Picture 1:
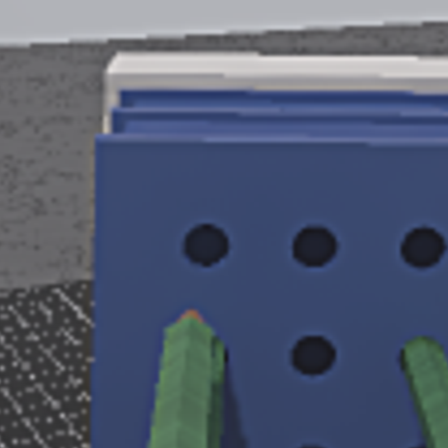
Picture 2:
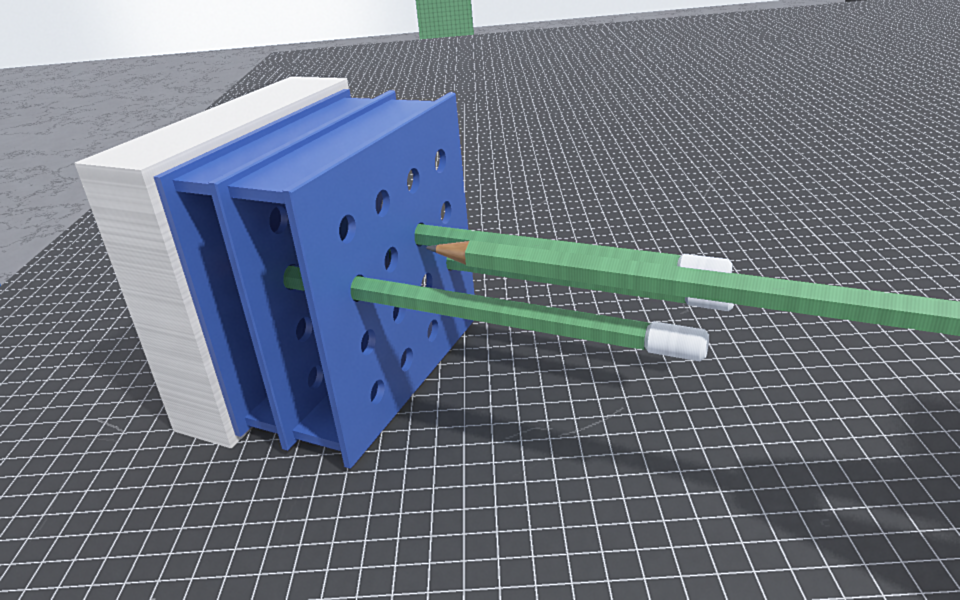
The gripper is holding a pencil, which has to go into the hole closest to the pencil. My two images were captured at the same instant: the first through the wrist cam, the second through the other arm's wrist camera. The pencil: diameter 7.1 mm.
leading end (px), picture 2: (427,247)
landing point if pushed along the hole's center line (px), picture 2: (345,236)

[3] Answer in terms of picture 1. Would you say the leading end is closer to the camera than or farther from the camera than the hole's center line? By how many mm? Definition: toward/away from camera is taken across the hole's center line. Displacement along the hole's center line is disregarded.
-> 1.7 mm farther

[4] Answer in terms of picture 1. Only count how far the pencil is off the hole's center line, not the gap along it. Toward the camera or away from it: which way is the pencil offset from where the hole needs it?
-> Away
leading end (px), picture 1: (192,310)
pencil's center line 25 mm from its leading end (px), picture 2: (522,260)
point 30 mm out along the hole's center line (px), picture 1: (200,314)
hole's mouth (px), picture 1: (206,247)
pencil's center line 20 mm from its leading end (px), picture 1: (187,365)
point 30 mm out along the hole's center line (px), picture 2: (450,242)

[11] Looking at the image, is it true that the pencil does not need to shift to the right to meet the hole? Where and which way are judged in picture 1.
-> No

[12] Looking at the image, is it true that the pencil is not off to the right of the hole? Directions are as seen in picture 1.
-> Yes
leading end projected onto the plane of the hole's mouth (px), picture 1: (198,257)
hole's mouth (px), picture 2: (347,229)

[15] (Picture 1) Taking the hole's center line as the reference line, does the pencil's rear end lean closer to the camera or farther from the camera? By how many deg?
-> 0.0 degrees

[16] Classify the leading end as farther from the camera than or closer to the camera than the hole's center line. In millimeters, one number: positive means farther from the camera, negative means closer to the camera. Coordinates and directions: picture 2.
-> -0.3
